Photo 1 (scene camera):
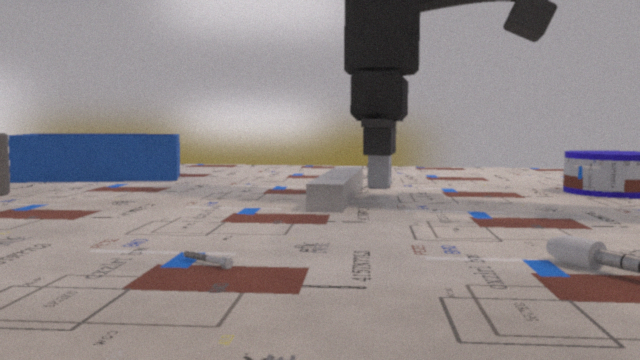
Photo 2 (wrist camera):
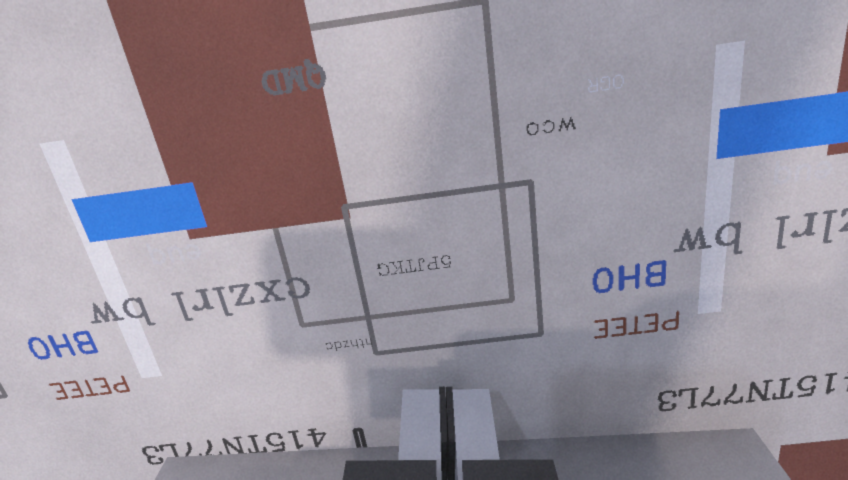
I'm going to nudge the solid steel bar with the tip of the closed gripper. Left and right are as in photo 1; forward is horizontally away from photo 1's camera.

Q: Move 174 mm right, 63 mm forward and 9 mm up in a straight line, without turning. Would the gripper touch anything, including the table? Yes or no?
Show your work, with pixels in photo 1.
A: Path of the gripper's tip: (379, 187) to (569, 171)
Height above the table: 8 mm to 17 mm
After 170 mm, a finger hits the can at (564, 172).
Answer: Yes
